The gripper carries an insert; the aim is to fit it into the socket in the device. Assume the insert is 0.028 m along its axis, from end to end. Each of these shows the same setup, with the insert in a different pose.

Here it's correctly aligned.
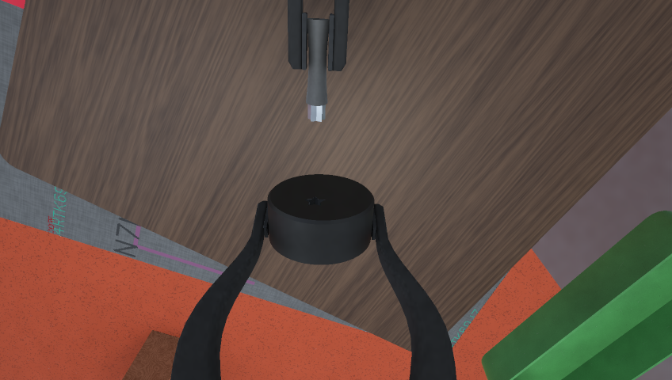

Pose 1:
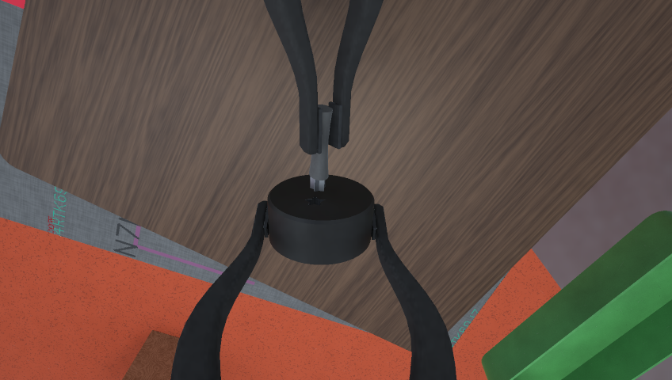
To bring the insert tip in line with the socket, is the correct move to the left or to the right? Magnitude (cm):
Left, 0.10 cm
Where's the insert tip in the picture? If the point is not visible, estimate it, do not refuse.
(318, 188)
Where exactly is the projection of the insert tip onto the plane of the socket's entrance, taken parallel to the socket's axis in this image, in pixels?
(317, 195)
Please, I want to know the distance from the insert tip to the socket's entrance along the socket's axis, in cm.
0.25 cm

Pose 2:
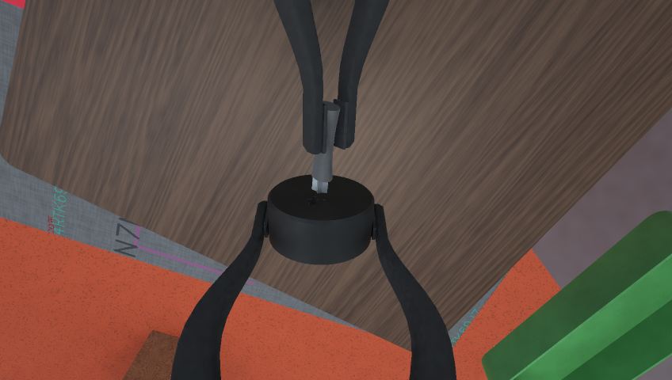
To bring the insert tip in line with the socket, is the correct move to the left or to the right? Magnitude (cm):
Left, 0.17 cm
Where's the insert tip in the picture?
(320, 190)
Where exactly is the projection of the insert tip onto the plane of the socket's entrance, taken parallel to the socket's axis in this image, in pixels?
(319, 204)
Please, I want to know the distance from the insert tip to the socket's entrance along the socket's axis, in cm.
0.53 cm

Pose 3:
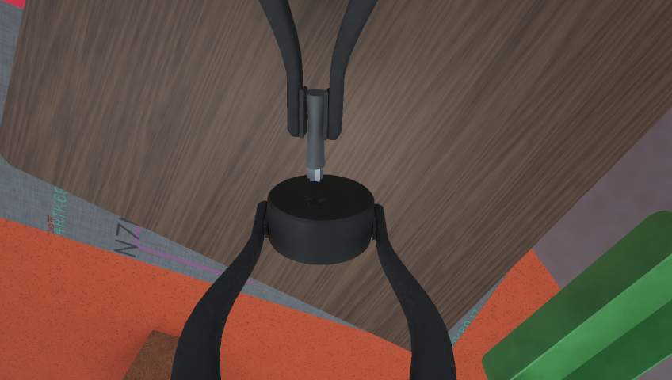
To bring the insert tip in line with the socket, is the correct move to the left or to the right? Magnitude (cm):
Right, 0.01 cm
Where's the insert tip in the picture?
(314, 179)
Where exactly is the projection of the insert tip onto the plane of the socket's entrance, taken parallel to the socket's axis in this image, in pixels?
(314, 201)
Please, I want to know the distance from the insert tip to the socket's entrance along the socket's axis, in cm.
0.82 cm

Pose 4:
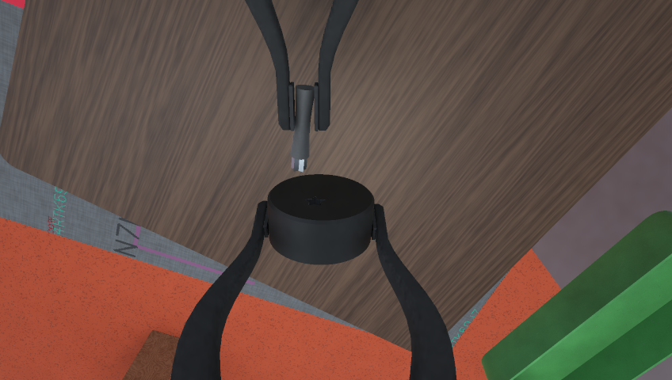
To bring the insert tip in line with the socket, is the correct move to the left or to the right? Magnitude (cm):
Right, 0.56 cm
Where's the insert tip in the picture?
(298, 169)
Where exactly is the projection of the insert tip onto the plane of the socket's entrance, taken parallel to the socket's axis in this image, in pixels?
(298, 189)
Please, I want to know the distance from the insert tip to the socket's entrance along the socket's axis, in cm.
0.78 cm

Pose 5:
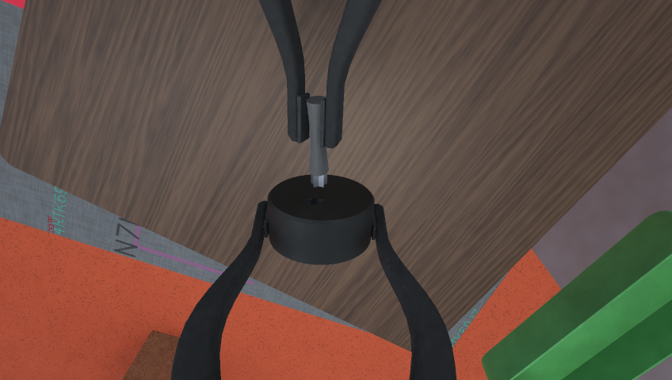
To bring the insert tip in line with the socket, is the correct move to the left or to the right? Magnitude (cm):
Left, 0.13 cm
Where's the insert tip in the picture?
(319, 184)
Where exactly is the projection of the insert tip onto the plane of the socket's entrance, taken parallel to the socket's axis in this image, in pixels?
(318, 201)
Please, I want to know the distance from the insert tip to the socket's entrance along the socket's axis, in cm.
0.62 cm

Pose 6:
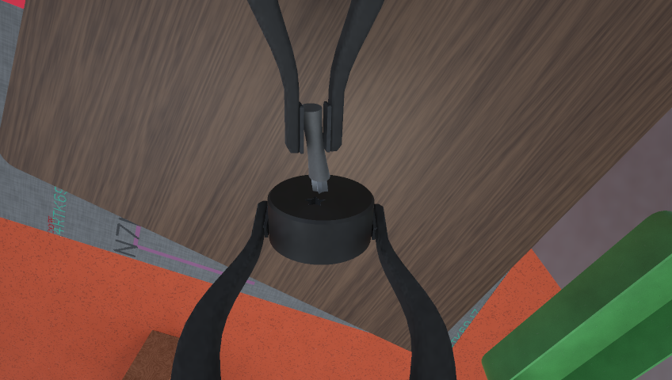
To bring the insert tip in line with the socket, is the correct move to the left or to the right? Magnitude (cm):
Left, 0.20 cm
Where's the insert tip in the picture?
(321, 190)
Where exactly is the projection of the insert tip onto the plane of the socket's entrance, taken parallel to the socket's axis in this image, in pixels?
(320, 201)
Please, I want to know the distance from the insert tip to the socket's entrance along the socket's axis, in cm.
0.42 cm

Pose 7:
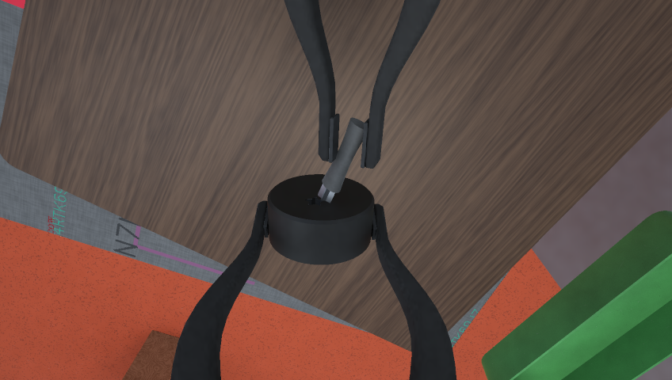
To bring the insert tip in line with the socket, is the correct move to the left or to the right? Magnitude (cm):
Left, 0.33 cm
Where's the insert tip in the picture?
(324, 198)
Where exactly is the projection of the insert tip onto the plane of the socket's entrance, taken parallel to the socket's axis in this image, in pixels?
(324, 201)
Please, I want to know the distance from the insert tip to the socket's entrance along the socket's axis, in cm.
0.10 cm
